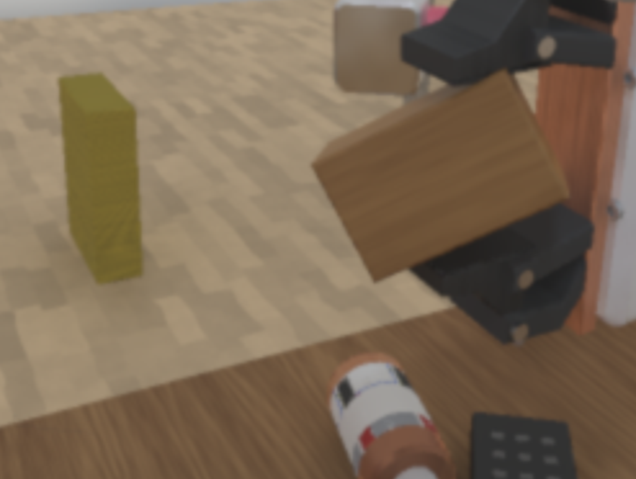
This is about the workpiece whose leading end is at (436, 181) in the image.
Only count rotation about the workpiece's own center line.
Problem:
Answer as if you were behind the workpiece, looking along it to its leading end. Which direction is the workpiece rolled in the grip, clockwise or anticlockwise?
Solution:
clockwise

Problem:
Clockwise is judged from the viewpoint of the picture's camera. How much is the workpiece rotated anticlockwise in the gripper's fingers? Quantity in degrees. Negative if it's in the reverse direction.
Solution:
30

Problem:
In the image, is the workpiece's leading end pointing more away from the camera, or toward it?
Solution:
toward

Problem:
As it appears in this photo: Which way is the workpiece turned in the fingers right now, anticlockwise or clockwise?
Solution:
anticlockwise

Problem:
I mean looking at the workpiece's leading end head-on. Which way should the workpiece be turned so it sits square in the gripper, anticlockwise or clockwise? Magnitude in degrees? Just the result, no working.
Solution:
clockwise, 30°
